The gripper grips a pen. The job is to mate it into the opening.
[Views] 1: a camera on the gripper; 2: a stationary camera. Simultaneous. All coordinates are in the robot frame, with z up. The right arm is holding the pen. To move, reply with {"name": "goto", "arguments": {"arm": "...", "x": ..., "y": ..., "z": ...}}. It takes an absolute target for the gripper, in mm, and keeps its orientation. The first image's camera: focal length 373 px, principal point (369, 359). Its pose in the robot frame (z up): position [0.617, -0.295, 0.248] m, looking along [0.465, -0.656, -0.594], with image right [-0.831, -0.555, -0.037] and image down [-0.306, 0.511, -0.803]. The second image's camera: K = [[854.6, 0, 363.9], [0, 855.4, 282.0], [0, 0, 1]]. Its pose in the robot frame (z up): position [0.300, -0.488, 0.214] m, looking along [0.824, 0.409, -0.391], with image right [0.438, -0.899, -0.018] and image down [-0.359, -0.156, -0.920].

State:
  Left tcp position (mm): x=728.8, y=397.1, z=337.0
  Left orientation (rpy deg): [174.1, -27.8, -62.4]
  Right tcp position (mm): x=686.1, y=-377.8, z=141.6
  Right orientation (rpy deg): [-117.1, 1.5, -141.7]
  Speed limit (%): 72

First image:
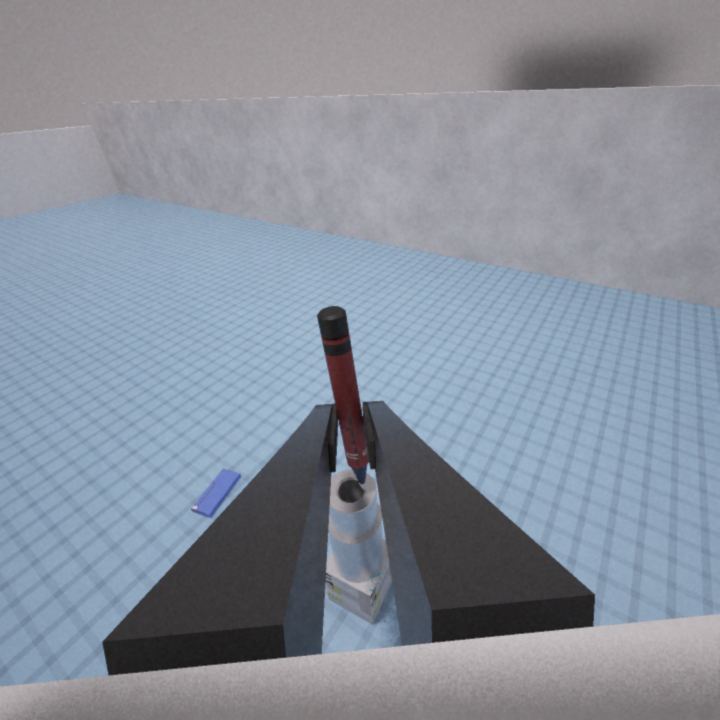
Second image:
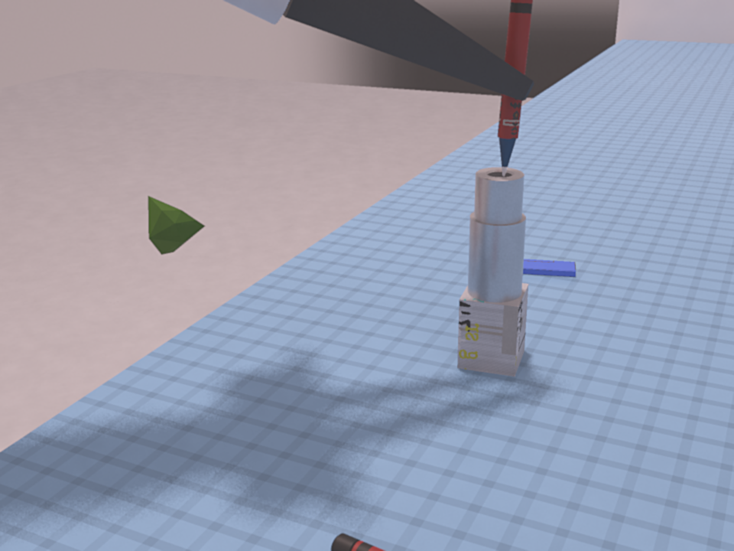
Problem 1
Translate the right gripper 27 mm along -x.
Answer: {"name": "goto", "arguments": {"arm": "right", "x": 659.1, "y": -377.8, "z": 141.6}}
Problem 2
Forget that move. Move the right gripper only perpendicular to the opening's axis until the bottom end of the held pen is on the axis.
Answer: {"name": "goto", "arguments": {"arm": "right", "x": 690.6, "y": -374.5, "z": 141.6}}
